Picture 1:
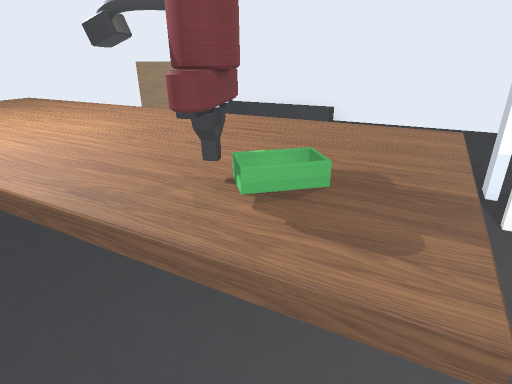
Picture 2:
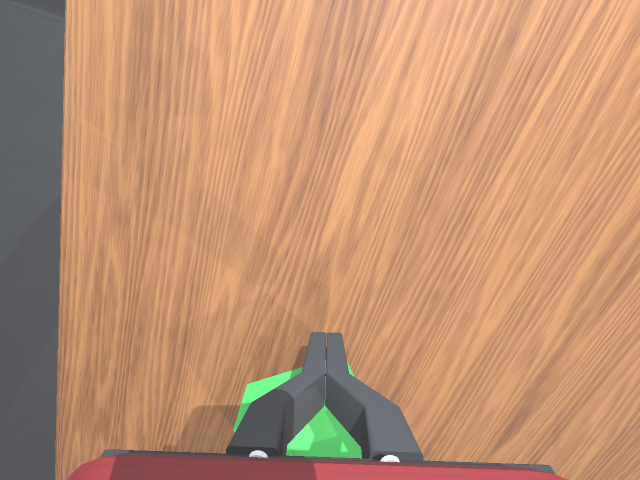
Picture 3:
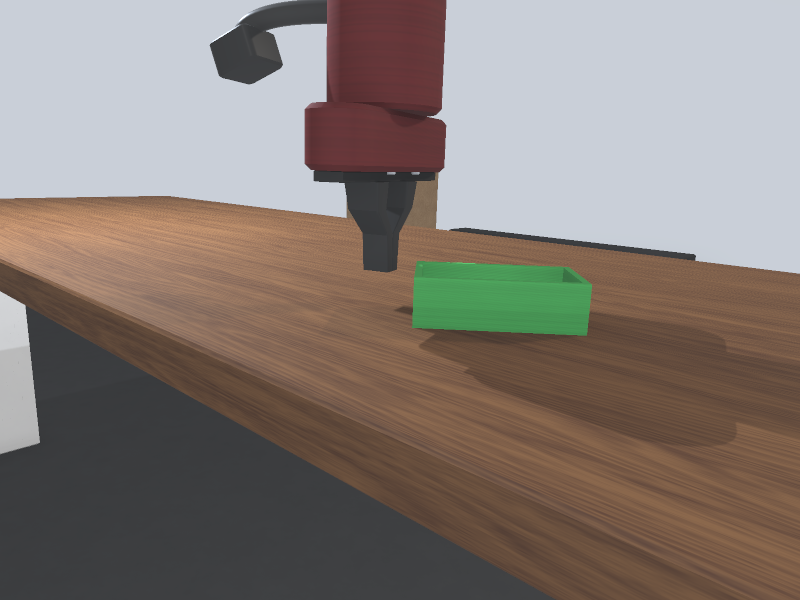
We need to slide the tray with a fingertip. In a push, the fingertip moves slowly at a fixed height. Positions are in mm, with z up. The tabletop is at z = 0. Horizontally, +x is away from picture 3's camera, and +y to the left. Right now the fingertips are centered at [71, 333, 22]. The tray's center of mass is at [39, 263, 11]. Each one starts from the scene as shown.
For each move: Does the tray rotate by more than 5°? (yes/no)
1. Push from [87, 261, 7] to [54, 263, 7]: no
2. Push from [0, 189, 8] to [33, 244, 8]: no
